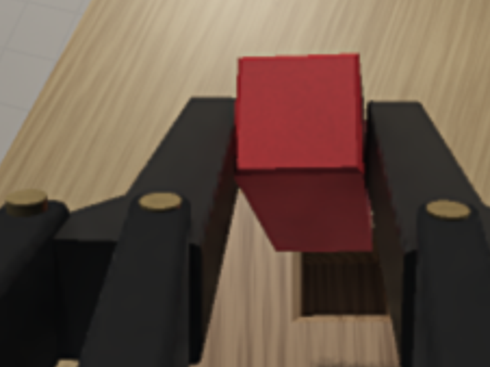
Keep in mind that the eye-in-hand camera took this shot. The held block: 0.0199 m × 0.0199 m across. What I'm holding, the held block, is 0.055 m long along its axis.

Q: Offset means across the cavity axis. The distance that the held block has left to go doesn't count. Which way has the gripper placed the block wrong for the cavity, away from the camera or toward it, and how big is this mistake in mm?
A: Toward the camera, 2.1 mm.
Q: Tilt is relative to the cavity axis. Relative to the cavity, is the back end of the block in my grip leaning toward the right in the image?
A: No
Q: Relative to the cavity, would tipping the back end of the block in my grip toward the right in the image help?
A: Yes
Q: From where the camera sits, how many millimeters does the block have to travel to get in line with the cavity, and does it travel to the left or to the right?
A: 4.3 mm, to the right
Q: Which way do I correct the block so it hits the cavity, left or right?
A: right
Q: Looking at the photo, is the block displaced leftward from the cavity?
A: Yes
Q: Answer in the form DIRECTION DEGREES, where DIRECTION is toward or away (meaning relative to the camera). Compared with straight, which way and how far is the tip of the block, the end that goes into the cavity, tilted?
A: away 8
